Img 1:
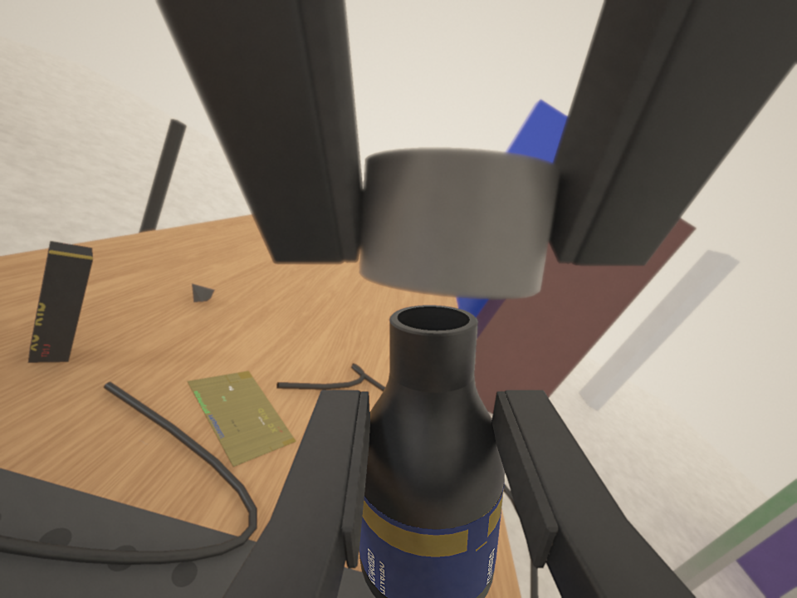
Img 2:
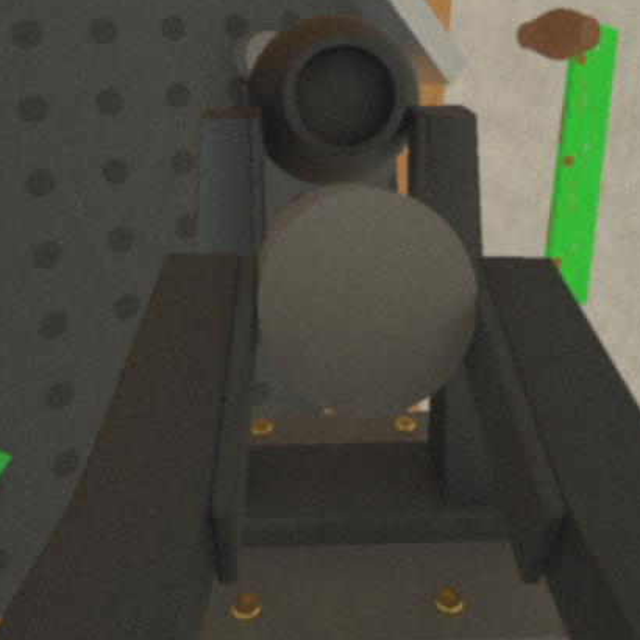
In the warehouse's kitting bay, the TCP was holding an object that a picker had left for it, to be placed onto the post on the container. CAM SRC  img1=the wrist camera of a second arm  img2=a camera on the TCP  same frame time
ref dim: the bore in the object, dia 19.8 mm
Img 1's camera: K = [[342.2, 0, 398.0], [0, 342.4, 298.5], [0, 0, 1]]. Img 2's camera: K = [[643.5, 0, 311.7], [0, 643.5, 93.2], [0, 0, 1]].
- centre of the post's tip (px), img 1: (433, 317)
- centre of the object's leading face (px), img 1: (446, 279)
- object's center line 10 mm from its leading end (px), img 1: (454, 203)
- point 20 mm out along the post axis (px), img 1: (436, 221)
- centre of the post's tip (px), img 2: (345, 95)
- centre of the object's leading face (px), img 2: (349, 276)
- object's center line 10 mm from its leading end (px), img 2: (362, 292)
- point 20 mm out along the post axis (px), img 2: (357, 90)
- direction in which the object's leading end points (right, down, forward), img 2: [-0.09, 0.10, 0.99]
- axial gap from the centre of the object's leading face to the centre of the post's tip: 0.0138 m
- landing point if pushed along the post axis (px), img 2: (342, 253)
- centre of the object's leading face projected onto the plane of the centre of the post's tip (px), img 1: (442, 370)
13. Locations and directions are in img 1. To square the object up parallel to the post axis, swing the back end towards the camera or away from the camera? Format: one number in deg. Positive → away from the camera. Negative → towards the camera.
-4
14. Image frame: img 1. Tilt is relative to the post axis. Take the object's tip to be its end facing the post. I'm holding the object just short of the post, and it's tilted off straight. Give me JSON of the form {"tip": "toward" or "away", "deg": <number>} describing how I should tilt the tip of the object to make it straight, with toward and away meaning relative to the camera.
{"tip": "away", "deg": 4}
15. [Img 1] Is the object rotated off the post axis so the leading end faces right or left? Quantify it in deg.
4° left
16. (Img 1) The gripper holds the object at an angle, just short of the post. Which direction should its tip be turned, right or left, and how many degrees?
Right, 4 degrees
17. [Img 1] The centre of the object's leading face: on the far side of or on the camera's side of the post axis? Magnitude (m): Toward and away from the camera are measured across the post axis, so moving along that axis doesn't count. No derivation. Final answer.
0.0236 m to the camera's side
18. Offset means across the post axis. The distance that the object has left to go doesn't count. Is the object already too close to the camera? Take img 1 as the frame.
Yes
